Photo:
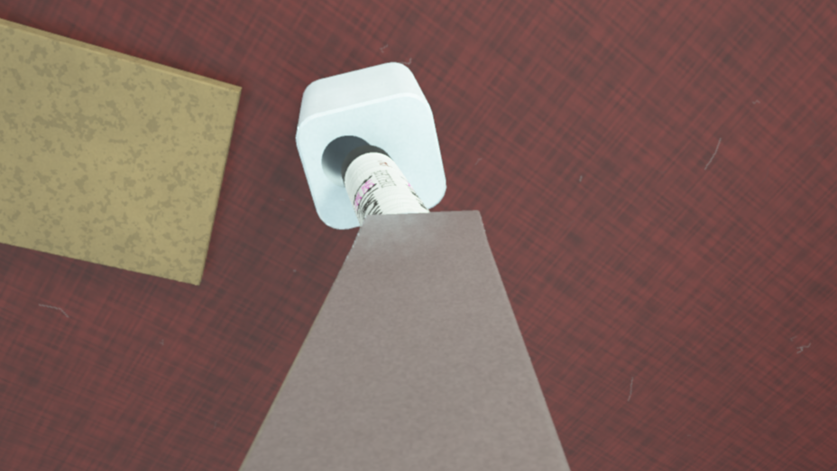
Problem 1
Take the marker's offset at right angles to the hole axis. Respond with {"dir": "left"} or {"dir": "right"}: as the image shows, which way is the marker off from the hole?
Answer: {"dir": "right"}
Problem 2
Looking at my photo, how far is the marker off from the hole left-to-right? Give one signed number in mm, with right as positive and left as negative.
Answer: +5.4 mm
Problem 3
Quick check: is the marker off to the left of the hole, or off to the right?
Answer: It's off to the right.
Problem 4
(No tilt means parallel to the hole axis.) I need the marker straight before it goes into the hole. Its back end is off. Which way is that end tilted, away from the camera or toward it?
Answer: Toward the camera.
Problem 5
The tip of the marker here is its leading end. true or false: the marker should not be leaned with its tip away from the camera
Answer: true
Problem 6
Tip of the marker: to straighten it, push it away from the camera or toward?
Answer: Toward
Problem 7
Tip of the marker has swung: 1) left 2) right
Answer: 1
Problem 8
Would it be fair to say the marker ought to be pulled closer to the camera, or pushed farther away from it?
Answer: pulled
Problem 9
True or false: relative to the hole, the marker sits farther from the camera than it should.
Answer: True
